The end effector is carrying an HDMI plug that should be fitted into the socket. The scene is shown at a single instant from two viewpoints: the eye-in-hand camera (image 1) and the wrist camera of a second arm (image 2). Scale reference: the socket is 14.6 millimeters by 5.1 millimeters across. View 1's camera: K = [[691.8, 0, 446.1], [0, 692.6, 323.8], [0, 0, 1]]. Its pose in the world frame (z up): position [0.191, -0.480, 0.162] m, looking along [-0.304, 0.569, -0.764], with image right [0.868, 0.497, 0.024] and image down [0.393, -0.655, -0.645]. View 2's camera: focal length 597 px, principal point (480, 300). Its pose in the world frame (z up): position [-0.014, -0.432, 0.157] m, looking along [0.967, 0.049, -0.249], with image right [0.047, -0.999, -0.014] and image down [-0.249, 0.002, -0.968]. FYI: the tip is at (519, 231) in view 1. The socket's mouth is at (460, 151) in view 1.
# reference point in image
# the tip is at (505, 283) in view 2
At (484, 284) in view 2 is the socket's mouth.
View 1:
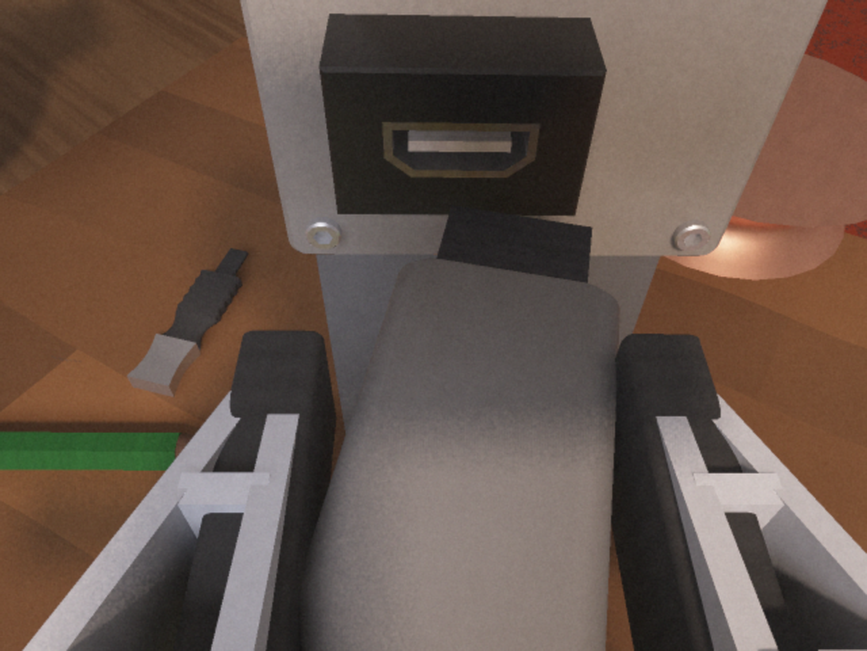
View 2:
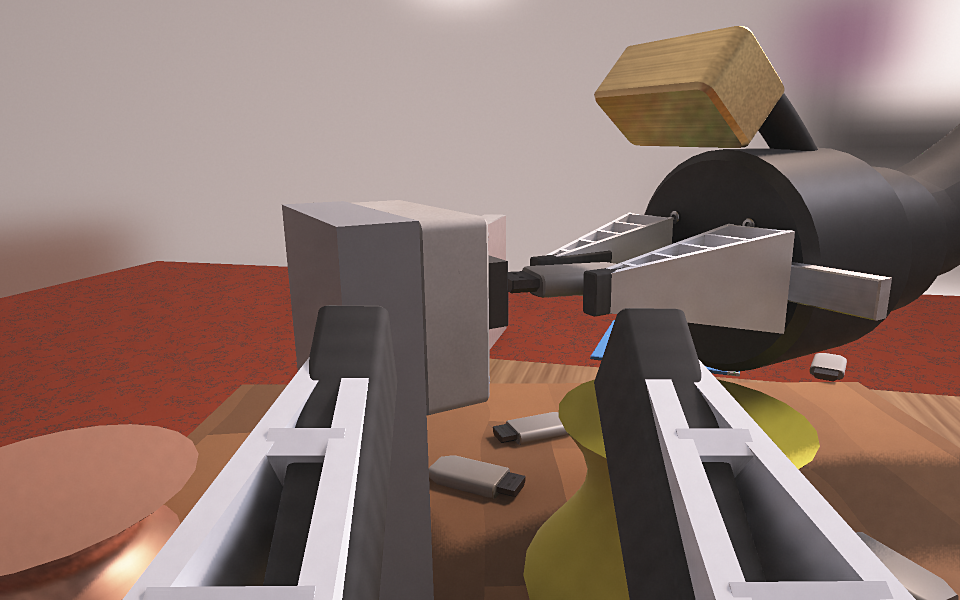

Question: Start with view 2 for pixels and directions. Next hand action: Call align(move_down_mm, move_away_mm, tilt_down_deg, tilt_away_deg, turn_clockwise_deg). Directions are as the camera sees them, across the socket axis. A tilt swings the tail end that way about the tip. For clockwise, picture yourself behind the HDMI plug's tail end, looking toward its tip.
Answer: align(-0.5, -6.1, -4, 11, -1)
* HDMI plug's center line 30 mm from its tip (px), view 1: (468, 504)
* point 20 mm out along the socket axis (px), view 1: (466, 285)
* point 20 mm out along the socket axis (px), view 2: (540, 276)
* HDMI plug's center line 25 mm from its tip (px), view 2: (577, 278)
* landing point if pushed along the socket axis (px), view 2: (476, 287)
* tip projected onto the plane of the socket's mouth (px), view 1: (510, 167)
